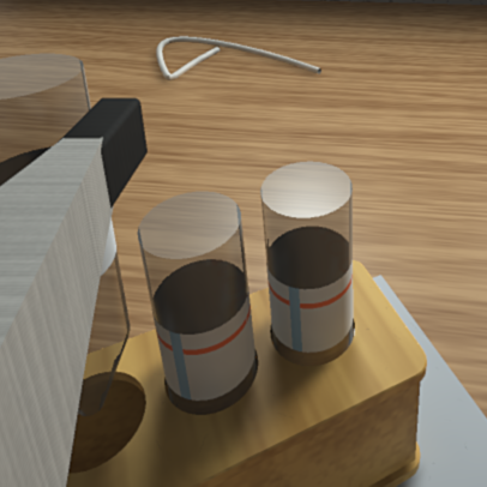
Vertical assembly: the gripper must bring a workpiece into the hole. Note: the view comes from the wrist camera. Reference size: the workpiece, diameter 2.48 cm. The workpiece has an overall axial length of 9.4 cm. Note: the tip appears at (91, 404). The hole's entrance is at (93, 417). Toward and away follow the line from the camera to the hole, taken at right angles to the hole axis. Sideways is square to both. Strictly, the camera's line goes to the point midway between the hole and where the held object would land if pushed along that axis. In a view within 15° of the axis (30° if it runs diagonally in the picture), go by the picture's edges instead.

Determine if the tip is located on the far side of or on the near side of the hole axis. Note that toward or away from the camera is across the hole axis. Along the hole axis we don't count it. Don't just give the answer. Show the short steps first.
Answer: Tip at (91, 404), hole at (93, 417)
Gap along the axis ≈ 1.9 mm
Pushed straight in, it lands at (93, 409)
Its miss has a component of 7.6 px to the far side
Scale that way ≈ 3.21 px/mm
Offset = 7.6 / 3.21 = 2.4 mm
=> Far side
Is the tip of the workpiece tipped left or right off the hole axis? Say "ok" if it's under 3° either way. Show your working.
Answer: Tip at (91, 404)
50 mm back along its center line: (56, 251)
If it were straight, that would be at (49, 257)
The difference has a component of 8.1 px right
At about 5.15 px/mm, that's 8.1 / 5.15 = 1.6 mm
Its top leans asin(1.6 / 50) = 2° that way, so its tip points left
=> ok
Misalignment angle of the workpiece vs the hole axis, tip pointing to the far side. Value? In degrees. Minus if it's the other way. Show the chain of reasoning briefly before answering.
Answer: If it were straight, the workpiece would be seen about 40° from end-on
It's seen about 41° from end-on
Its top leans 41 - 40 = 1° to the far side, so its tip points to the near side
=> -1
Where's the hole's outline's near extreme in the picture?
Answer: (106, 462)
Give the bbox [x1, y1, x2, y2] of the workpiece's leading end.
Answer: [78, 393, 104, 416]
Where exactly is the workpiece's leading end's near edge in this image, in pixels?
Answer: (94, 414)
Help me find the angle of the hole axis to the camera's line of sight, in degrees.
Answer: 39°
